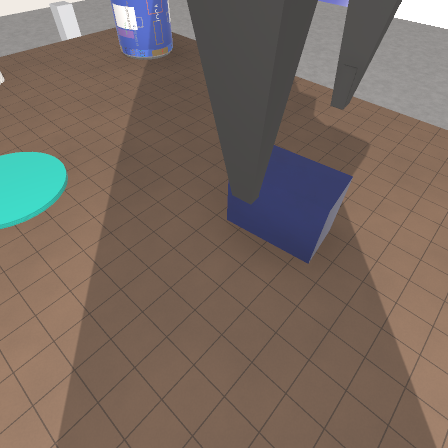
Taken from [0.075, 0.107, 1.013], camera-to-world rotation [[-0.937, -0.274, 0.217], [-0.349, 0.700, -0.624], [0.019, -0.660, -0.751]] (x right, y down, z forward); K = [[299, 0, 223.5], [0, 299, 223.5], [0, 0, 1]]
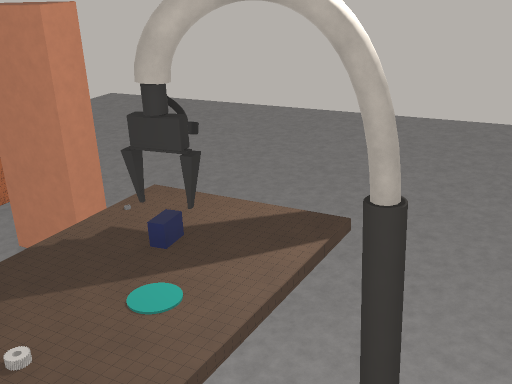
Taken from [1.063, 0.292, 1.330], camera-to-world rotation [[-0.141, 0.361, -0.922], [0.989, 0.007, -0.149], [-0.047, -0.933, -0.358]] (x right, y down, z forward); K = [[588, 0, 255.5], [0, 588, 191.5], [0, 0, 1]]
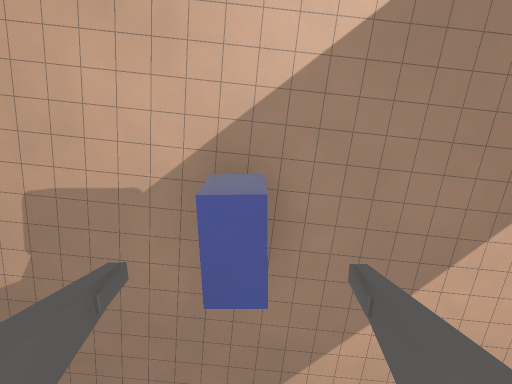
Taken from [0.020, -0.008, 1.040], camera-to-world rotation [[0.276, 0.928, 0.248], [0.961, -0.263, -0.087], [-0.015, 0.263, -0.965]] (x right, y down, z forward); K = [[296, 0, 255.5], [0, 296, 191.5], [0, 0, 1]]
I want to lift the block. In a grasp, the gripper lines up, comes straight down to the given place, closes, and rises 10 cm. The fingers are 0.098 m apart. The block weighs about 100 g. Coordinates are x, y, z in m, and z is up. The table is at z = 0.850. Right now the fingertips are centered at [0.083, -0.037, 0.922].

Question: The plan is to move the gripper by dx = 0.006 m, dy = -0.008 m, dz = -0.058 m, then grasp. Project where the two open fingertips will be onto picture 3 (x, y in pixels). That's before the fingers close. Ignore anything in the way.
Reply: [159, 234] and [312, 235]

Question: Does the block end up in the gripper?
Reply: Yes.
